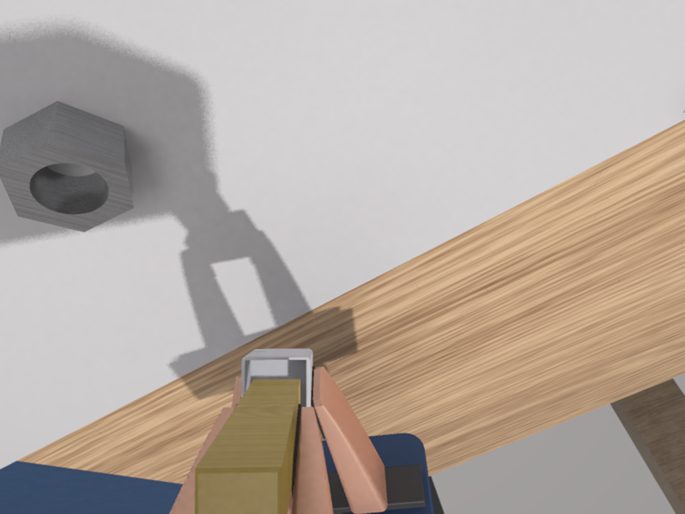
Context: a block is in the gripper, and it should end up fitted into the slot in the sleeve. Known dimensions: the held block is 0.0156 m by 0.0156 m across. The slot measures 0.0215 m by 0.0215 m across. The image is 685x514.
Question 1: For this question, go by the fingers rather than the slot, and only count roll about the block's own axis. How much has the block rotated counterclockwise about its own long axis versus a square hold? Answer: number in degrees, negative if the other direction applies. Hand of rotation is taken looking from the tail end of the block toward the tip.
0
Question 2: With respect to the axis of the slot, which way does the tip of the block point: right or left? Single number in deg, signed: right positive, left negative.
-1
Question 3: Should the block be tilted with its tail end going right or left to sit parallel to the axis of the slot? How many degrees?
Left, 1 deg
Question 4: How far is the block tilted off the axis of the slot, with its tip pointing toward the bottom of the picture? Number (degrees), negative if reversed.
-2
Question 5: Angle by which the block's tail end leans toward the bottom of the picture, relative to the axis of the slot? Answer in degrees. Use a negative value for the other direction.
2
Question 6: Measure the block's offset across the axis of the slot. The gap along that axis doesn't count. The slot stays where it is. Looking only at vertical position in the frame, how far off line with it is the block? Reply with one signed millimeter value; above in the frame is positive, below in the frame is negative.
-2.4 mm
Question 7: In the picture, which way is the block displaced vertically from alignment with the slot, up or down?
Down
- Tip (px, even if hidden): (277, 402)
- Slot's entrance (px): (275, 391)
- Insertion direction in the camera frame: [-0.01, 0.07, 1.00]
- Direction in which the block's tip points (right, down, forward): [-0.04, 0.04, 1.00]
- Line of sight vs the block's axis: 14 deg
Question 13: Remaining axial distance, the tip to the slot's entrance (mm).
Can't tell exactly when looking along the axis: roughly 0 to 14 mm. A look from the side would settle it.
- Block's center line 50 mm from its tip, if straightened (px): (253, 447)
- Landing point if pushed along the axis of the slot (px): (279, 398)
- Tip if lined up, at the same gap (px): (273, 394)
